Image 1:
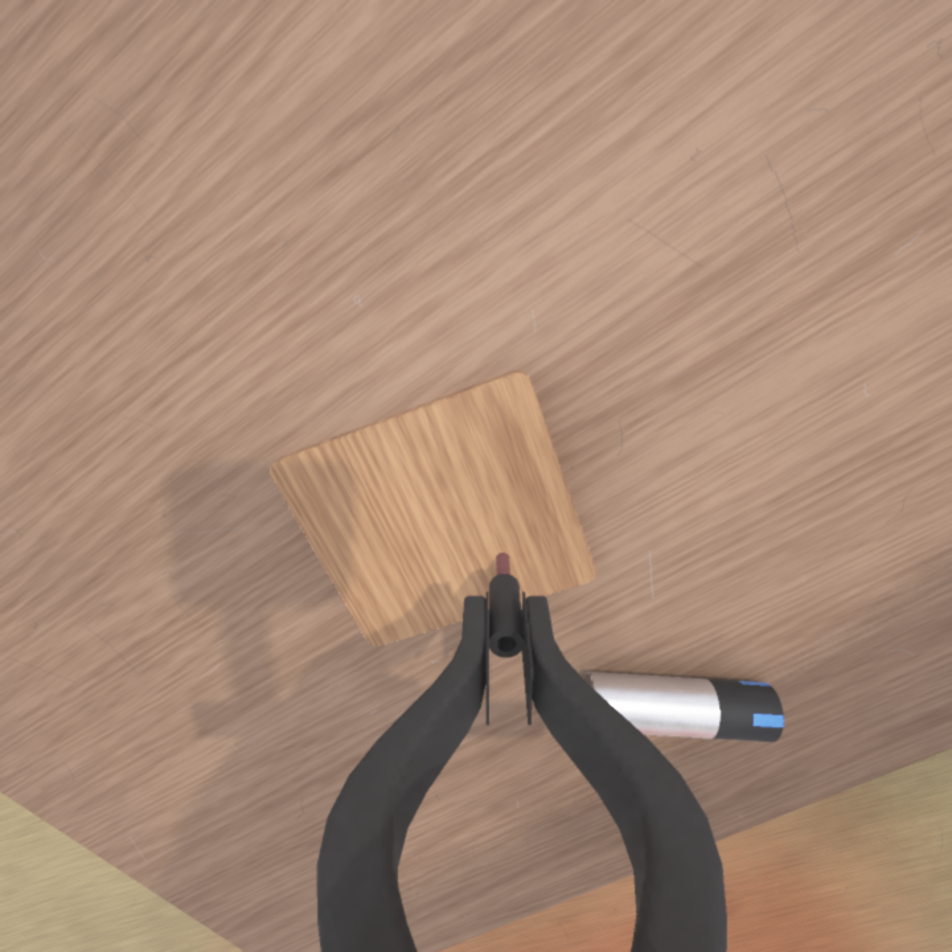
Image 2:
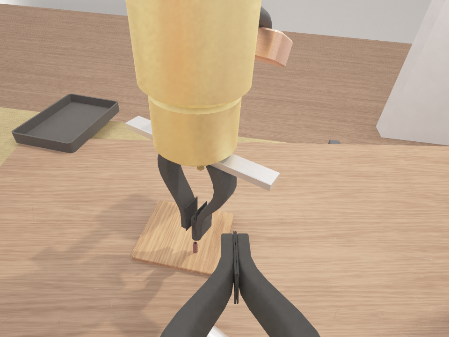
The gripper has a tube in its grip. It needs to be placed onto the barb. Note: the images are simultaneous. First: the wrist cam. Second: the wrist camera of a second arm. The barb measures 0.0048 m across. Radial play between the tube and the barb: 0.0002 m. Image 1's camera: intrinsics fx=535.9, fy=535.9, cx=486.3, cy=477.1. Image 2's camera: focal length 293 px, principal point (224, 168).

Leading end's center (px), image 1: (504, 585)
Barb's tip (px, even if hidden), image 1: (503, 580)
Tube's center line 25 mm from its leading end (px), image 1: (506, 641)
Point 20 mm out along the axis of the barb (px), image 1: (505, 620)
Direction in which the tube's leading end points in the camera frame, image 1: [0.01, -0.40, 0.92]
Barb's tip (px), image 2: (195, 243)
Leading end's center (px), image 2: (196, 237)
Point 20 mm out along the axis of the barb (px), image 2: (195, 229)
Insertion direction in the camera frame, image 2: [-0.06, 0.78, 0.63]
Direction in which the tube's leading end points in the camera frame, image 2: [-0.05, 0.78, 0.63]
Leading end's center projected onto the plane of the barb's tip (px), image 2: (196, 241)
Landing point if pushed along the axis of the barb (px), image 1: (503, 573)

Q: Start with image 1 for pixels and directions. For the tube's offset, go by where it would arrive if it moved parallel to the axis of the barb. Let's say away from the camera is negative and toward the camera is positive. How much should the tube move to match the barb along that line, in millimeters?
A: -2.4 mm

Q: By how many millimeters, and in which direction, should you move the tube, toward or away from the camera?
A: 2.4 mm away from the camera
